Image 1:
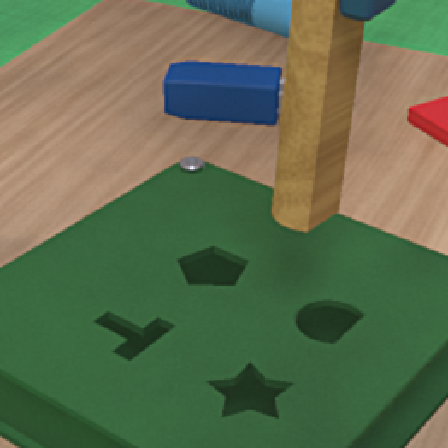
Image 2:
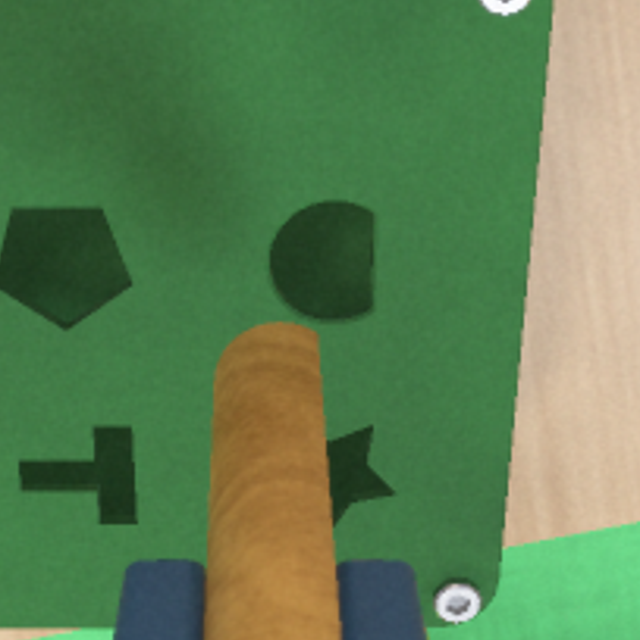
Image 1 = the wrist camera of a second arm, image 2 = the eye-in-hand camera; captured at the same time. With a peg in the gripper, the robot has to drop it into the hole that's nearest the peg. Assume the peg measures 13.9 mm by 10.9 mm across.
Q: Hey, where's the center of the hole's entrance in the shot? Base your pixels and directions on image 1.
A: [331, 319]
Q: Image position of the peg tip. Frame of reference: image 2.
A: [279, 383]
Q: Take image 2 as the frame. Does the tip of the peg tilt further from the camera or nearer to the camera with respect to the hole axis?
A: Further
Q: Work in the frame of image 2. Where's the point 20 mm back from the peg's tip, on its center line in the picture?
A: [282, 470]
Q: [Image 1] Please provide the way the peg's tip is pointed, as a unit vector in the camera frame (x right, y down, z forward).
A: [-0.07, 0.82, 0.57]
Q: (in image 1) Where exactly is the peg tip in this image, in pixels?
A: [306, 214]
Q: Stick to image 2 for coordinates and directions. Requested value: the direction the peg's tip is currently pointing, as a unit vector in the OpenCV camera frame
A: [-0.01, -0.55, 0.84]
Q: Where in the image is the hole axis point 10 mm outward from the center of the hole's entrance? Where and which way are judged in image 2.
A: [336, 302]
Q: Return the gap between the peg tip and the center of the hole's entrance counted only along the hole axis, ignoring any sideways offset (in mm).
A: 24.6
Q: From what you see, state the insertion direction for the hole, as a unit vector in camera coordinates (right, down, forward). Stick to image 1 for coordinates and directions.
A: [-0.03, 0.79, 0.61]
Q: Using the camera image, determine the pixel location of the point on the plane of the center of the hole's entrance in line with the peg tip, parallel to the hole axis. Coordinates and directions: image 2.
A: [277, 281]
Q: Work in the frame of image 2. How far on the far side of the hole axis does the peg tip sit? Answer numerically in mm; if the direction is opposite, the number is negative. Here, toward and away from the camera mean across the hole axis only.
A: +1.9
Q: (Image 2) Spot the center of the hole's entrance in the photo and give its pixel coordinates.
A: [333, 263]
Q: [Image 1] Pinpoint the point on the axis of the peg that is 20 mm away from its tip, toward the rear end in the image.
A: [317, 120]
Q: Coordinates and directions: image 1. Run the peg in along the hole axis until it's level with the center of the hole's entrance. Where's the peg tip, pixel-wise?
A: [299, 313]
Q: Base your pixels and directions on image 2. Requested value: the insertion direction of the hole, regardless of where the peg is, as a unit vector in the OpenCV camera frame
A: [0.00, -0.61, 0.79]
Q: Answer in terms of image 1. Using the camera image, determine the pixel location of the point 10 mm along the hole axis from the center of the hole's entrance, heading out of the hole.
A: [334, 281]
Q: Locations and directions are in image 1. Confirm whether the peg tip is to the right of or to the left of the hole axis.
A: Left
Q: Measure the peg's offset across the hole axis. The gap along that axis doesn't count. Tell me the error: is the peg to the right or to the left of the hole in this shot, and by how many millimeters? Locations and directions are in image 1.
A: To the left, 6.7 millimeters
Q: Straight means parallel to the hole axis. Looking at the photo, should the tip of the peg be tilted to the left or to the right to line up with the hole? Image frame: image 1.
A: To the right.
